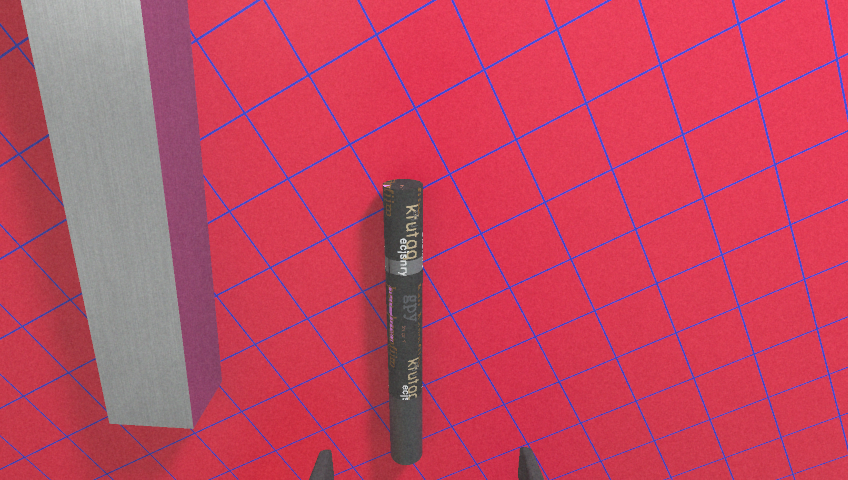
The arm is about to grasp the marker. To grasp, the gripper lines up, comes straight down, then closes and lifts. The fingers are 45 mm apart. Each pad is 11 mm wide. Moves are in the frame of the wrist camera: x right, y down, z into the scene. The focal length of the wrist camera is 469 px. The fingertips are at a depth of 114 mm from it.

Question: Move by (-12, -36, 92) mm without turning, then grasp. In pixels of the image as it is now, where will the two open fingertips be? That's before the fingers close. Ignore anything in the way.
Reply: (346, 281) and (448, 280)

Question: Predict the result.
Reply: It's held firmly, and lifts cleanly.
